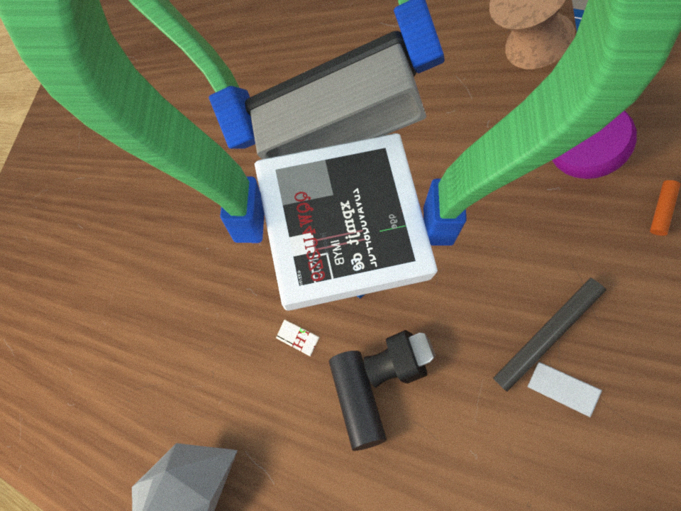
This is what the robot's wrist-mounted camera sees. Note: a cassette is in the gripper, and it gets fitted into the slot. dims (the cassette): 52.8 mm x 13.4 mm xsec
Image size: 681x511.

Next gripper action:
Swing the cassette's tail end 8° nearer to the camera, pivoting on its leading end. Roll it 21° anticlockwise, as seen from its tail end. Move the cassette 6.3 mm to the right and 5.9 mm nearer to the camera. Then guide it straight in.
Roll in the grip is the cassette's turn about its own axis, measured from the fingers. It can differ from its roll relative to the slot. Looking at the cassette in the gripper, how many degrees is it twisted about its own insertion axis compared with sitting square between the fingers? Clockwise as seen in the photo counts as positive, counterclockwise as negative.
2°
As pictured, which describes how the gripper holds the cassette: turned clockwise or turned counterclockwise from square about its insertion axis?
It's held turned clockwise from square.
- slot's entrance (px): (341, 135)
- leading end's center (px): (328, 154)
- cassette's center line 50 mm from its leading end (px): (358, 286)
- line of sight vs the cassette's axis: 65°
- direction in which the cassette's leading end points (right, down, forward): [-0.22, -0.94, 0.25]
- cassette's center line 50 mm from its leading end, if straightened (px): (356, 281)
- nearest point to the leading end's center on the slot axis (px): (343, 141)
